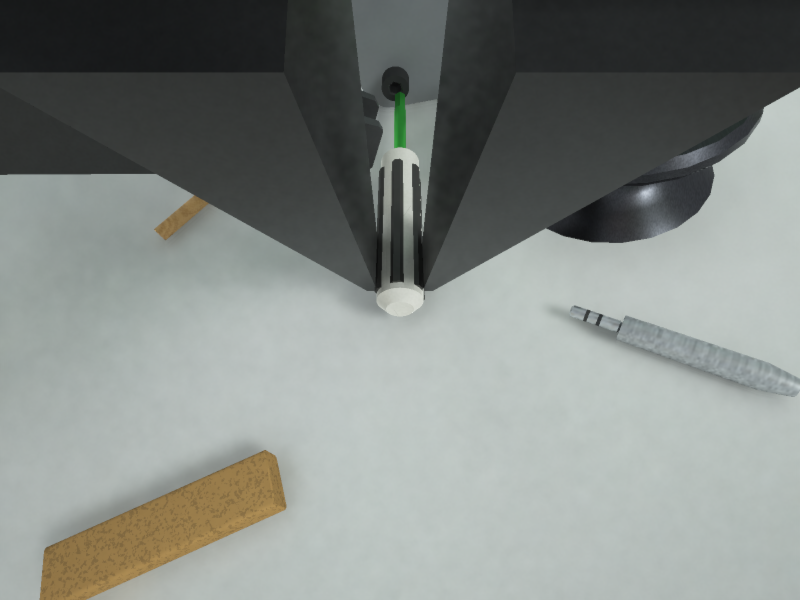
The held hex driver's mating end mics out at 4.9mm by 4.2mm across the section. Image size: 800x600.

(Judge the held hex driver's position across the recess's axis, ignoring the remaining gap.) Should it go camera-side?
Yes.

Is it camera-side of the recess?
No.

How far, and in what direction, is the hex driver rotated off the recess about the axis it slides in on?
12 degrees clockwise

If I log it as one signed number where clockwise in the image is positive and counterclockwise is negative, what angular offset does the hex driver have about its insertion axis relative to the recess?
12°

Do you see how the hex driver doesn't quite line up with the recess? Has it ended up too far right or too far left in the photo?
It's ended up too far right.

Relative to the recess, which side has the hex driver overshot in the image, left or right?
Right

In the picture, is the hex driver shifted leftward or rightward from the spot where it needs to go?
It's shifted rightward.
